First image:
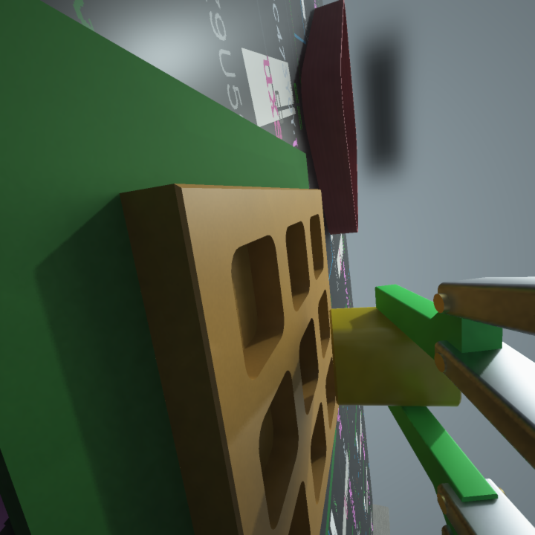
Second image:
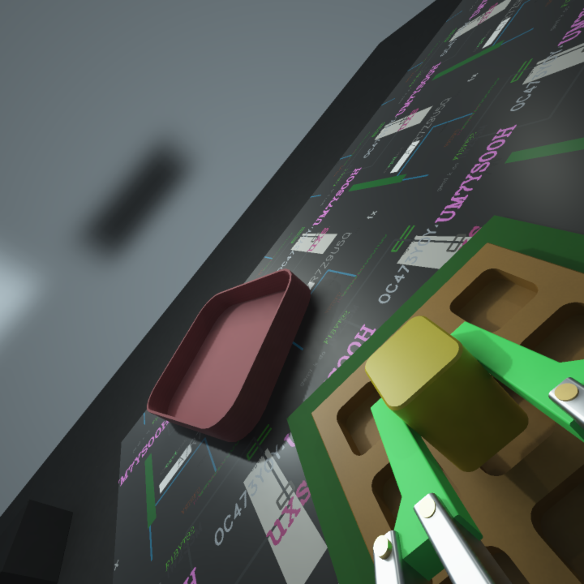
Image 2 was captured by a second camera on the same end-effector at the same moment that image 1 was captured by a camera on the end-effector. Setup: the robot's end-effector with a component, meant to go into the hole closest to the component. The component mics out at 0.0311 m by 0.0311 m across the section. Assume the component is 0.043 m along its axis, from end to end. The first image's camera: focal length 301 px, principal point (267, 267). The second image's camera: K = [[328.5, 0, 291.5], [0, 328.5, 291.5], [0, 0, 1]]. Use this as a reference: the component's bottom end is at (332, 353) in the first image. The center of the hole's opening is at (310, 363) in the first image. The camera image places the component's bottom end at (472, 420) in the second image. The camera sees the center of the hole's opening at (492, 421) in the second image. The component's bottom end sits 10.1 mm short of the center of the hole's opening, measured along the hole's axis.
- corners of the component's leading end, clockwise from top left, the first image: (329, 307), (333, 367), (336, 408), (330, 335)
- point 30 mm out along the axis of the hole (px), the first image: (384, 367)
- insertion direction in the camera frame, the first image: [-0.94, 0.05, 0.34]
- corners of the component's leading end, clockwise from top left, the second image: (424, 420), (476, 375), (533, 421), (467, 476)
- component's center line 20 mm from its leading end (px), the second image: (443, 392)
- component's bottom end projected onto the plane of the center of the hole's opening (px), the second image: (483, 431)
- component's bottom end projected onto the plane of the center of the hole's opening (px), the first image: (308, 352)
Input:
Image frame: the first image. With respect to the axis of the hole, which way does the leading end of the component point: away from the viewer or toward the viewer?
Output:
toward
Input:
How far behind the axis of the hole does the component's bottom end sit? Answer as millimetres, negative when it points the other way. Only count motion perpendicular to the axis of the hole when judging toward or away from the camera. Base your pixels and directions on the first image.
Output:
-3.2
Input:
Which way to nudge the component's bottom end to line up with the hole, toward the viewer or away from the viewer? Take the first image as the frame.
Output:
away
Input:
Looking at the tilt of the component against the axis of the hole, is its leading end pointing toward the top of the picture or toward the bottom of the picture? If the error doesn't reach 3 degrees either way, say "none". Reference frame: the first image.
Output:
down
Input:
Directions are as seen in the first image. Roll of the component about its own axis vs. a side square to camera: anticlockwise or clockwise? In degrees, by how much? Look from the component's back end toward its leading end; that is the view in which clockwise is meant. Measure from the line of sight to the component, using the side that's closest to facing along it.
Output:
anticlockwise, 28 degrees
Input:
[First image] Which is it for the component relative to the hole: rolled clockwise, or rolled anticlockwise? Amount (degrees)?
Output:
clockwise, 1 degree
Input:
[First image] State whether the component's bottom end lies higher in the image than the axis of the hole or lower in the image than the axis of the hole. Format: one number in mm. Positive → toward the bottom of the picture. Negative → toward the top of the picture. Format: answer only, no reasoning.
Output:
-4.4
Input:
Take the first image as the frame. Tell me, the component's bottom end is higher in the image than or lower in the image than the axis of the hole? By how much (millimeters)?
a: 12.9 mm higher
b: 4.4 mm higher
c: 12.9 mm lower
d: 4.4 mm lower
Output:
b
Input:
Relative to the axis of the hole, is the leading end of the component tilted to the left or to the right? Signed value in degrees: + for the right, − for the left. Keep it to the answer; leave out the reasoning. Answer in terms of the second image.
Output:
2
